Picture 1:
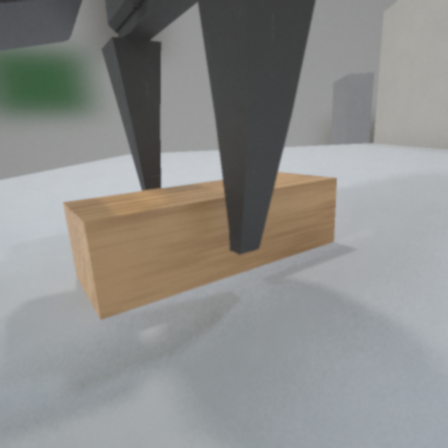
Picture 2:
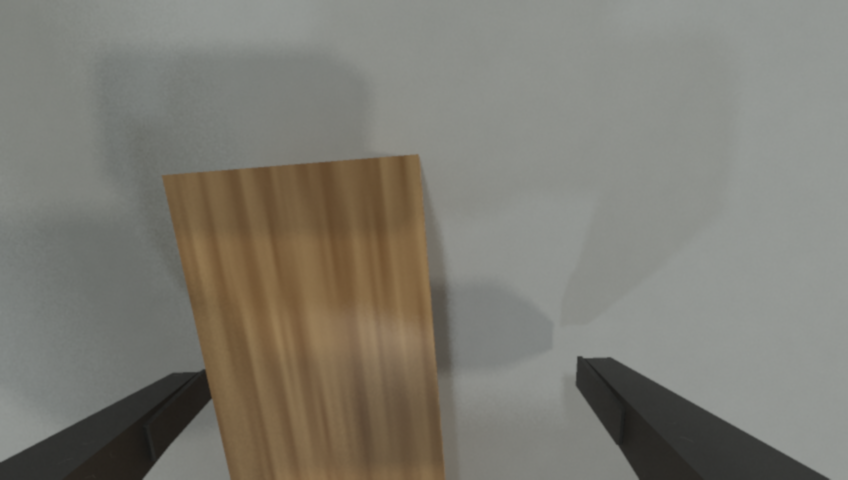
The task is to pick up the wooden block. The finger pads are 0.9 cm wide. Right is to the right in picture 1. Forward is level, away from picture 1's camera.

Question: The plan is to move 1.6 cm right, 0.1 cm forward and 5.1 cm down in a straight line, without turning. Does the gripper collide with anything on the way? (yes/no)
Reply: yes
